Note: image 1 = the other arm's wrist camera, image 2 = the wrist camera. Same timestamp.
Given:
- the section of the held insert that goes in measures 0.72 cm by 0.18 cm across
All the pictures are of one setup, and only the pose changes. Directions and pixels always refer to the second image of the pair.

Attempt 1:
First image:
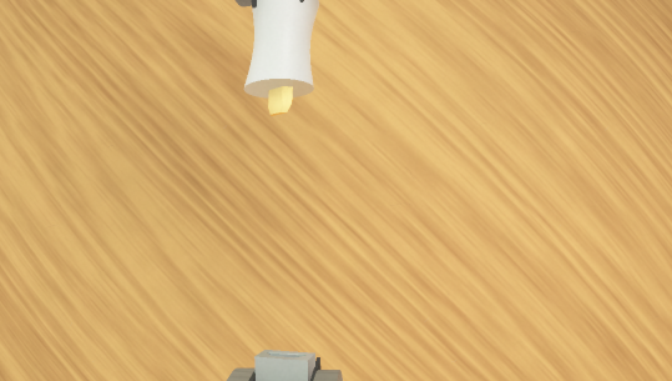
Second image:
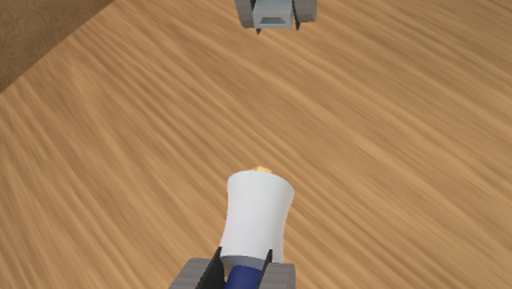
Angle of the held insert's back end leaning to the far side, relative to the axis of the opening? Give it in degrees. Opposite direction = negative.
0
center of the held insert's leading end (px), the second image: (264, 169)
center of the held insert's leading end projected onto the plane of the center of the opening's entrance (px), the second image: (288, 34)

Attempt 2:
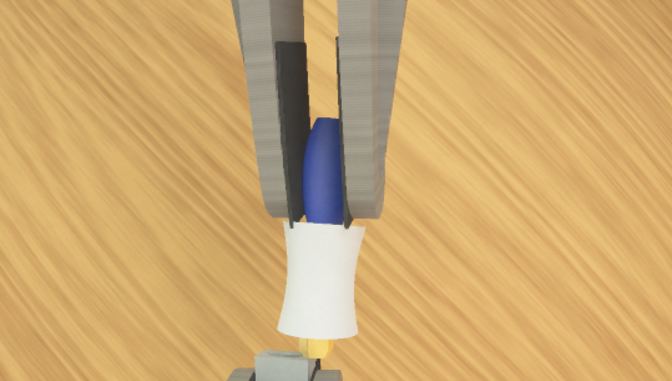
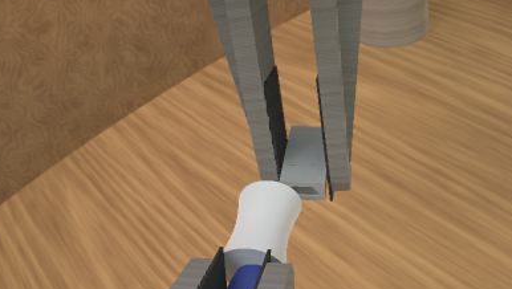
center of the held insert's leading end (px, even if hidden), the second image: (274, 187)
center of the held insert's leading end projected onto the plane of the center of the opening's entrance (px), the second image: (274, 187)

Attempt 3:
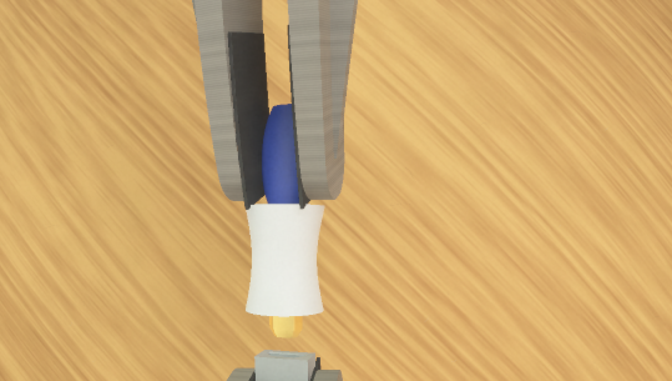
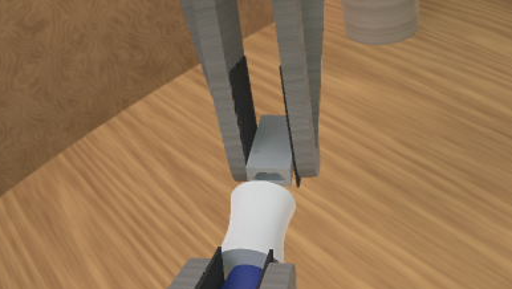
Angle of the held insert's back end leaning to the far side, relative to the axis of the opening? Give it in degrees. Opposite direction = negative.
0
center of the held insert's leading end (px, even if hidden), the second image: (266, 187)
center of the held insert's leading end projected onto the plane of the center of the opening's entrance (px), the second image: (268, 177)
